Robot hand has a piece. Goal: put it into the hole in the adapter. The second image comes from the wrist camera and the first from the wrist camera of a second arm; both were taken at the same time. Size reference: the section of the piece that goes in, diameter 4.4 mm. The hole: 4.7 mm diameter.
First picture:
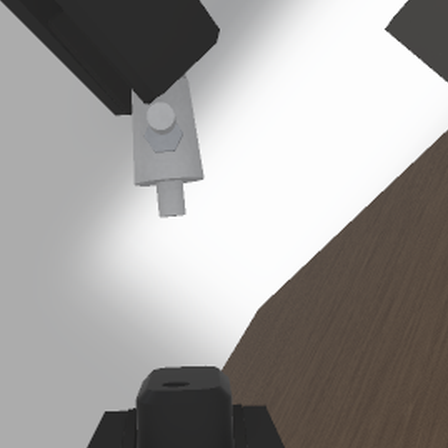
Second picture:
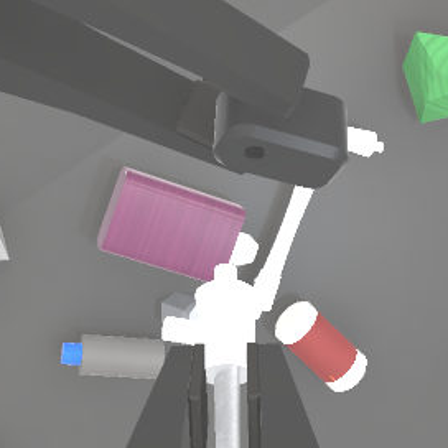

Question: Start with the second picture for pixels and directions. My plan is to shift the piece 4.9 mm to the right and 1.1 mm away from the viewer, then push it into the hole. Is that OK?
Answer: No. Tilt the piece's back end 3° to the left and 2° away from the viewer, pivoting on its leading end. Then make that move, and slide it straight in.
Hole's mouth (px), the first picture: [175, 384]
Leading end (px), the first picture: [172, 215]
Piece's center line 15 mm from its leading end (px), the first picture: [163, 125]
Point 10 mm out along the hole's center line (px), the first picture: [173, 326]
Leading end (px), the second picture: [225, 269]
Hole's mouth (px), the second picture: [254, 152]
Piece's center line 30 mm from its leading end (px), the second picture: [227, 419]
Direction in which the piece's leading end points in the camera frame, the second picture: [-0.01, -0.80, 0.60]
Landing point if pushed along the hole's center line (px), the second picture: [231, 149]
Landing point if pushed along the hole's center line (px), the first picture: [179, 389]
